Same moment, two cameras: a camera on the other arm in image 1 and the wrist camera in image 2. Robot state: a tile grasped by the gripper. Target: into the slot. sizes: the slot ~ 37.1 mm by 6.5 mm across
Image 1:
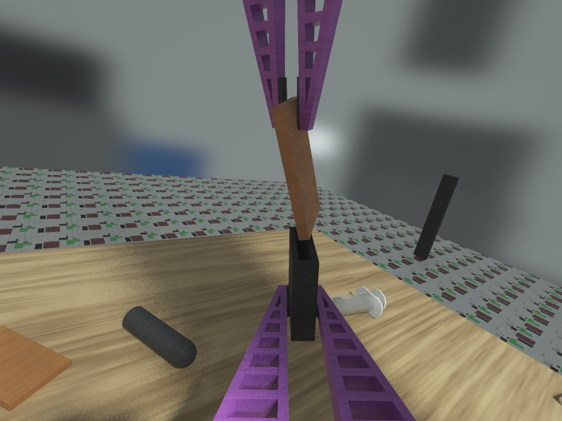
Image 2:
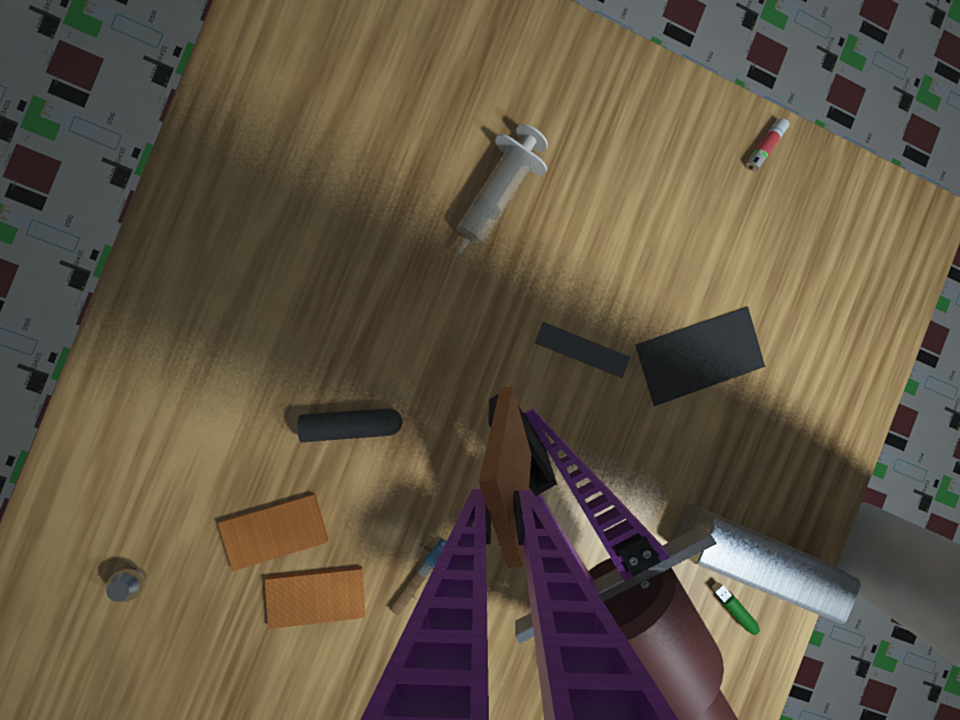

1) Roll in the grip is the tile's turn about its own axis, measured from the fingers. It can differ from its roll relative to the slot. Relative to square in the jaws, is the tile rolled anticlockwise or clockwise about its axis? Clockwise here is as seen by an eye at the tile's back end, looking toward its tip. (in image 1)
anticlockwise

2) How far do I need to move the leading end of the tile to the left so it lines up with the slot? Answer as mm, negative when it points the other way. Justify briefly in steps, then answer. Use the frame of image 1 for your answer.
Tip at (310, 222), slot at (302, 242)
Gap along the axis ≈ 4.5 mm
Pushed straight in, it lands at (310, 229)
Its miss has a component of 7.4 px to the right
Scale that way ≈ 1.77 px/mm
Offset = 7.4 / 1.77 = 4.2 mm
Final answer: 4.2

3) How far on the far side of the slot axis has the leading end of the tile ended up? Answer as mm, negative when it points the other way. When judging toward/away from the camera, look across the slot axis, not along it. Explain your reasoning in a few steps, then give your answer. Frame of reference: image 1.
Image 1: tip at (310, 222), slot at (302, 242)
Image 2: tip at (516, 422), slot at (523, 454)
Let g be the gap along the axis, d the offset away from image 1's camera, and s the offset to the right in image 1
s ≈ 4.2 mm
In image 1 it looks 11.6 mm out along the axis: 0.9 g + 0.44 d - 0.01 s = 11.6
In image 2 it looks -14.9 mm out along the axis: 0.36 g - 0.9 d - 0.25 s = -14.9
Solving: g = 4.5 mm, d = 17.2 mm
Final answer: 17.2

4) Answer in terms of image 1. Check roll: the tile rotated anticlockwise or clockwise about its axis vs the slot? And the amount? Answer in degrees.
clockwise, 18 deg

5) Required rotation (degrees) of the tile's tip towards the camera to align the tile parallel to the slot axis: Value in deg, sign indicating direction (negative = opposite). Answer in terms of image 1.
9

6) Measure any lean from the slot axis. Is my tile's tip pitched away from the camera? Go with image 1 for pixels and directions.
Yes.

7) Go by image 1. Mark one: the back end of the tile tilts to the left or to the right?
left

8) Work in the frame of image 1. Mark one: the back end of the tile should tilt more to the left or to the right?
right

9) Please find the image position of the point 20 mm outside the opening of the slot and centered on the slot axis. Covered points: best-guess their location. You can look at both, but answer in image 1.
(303, 206)

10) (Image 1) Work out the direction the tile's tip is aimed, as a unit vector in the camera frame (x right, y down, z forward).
[0.21, 0.87, 0.44]

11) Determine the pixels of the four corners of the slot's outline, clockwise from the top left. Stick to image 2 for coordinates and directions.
(496, 426), (508, 419), (548, 482), (537, 488)

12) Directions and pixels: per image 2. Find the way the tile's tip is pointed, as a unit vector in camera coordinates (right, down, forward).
[0.14, -0.38, 0.92]

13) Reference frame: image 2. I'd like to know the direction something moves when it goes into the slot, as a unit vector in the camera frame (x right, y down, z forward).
[0.03, -0.17, 0.99]

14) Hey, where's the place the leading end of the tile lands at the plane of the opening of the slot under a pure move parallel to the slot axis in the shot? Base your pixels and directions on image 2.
(515, 419)
